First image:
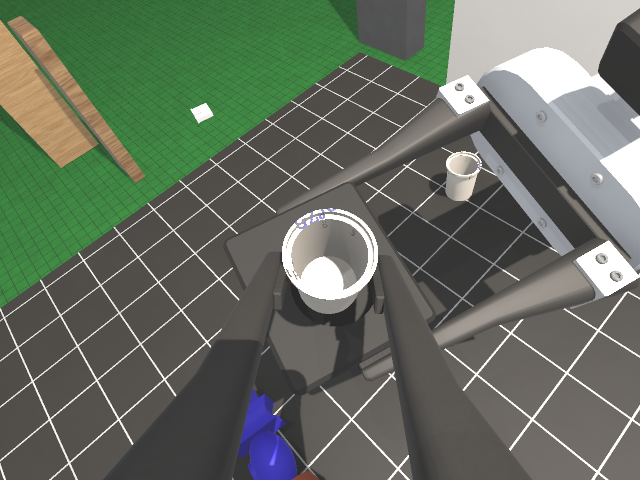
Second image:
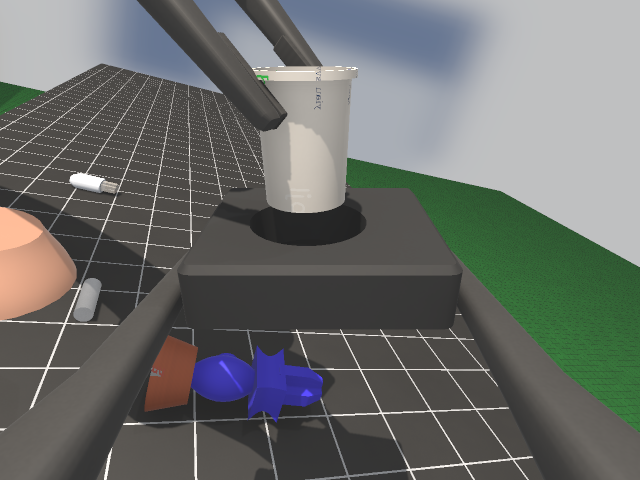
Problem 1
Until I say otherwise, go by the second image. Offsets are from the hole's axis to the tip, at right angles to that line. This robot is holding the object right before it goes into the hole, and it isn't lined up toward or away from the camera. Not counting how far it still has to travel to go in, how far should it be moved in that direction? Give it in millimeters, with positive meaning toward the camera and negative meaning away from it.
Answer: +3 mm
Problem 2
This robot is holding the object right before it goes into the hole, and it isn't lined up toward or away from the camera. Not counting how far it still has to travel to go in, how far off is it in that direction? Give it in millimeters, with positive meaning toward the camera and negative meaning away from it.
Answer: -3 mm
